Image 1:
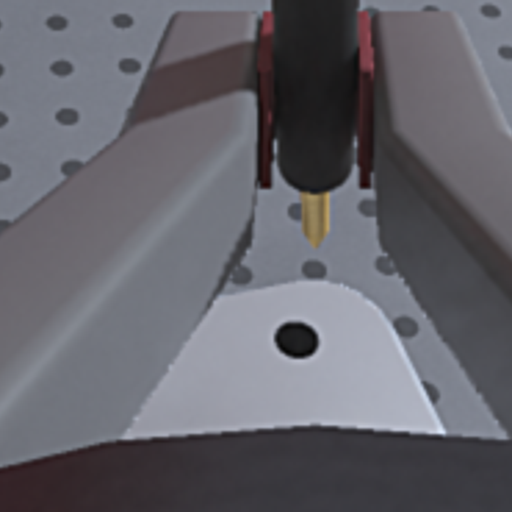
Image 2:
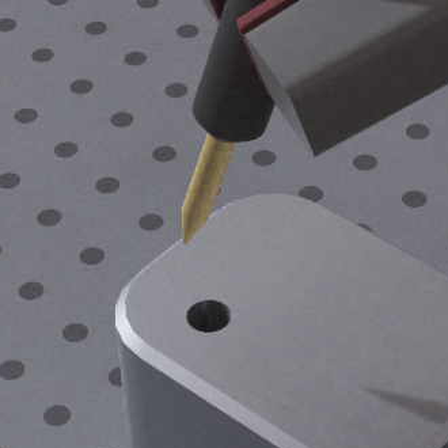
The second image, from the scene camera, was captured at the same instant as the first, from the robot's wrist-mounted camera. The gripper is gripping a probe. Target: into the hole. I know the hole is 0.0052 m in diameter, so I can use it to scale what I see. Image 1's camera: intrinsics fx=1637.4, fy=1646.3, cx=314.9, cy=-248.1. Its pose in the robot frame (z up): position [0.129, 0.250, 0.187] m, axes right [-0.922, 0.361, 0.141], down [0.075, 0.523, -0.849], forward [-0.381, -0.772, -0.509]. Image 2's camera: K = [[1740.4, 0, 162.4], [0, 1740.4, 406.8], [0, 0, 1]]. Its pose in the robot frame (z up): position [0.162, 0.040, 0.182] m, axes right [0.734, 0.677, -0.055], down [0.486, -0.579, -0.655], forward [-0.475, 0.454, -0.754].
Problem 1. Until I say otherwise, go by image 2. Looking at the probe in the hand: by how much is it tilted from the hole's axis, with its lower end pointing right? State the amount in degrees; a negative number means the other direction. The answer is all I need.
-17

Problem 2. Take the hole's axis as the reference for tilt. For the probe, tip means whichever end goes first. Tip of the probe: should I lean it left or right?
Right.
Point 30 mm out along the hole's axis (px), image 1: (335, 146)
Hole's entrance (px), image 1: (296, 339)
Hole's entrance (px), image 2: (208, 316)
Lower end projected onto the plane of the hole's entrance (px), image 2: (189, 321)
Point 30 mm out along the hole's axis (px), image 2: (198, 113)
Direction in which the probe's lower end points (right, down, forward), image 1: [0.00, 0.70, 0.72]

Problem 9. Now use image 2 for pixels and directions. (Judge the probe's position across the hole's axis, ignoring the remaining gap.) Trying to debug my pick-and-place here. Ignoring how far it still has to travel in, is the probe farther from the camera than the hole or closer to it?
Closer

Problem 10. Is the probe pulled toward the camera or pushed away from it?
pulled
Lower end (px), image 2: (184, 242)
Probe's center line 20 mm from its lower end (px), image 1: (315, 152)

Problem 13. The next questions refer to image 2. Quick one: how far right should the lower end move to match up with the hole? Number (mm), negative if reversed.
2

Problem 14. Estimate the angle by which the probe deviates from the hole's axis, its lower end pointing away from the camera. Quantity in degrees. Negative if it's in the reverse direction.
1
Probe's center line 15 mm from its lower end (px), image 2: (220, 141)
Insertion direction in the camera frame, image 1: [-0.14, 0.85, 0.51]
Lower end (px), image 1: (315, 247)
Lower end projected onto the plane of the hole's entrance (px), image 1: (300, 323)
